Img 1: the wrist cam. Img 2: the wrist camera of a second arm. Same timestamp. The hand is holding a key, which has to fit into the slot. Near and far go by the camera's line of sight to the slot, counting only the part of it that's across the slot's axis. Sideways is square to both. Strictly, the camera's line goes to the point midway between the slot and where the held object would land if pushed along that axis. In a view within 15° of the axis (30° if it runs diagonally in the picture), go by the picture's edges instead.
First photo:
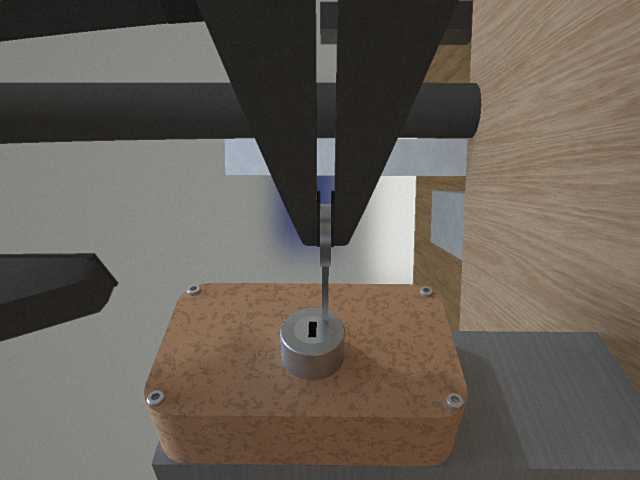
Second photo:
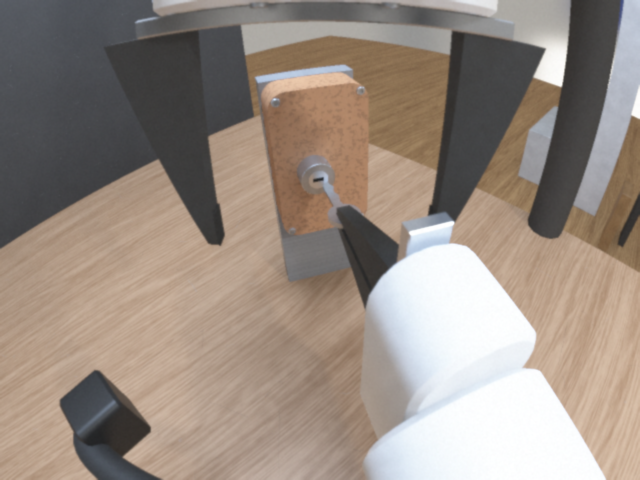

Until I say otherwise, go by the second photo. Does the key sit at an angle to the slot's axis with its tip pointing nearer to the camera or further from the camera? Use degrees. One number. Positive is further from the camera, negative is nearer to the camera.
0
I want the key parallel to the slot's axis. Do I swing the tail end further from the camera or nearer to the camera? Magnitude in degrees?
0°
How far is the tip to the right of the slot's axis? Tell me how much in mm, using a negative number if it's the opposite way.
3
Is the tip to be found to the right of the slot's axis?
Yes
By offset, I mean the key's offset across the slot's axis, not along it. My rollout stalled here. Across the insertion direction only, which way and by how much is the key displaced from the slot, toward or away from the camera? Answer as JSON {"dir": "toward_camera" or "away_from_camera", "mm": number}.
{"dir": "away_from_camera", "mm": 6}
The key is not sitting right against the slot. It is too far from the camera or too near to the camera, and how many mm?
Too far from the camera, by 6 mm.
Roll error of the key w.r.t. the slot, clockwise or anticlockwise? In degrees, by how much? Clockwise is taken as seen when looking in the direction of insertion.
0°
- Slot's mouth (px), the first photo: (312, 329)
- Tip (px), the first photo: (325, 318)
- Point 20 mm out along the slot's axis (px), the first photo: (311, 284)
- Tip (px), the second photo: (326, 184)
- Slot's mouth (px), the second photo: (318, 179)
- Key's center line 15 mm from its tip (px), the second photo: (333, 196)
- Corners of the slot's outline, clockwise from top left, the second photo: (312, 178), (323, 176), (324, 180), (313, 182)
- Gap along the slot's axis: 0 mm
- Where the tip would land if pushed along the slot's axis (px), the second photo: (326, 183)
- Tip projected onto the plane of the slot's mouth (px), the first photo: (325, 319)
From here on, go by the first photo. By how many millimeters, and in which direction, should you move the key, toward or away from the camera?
5 mm toward the camera
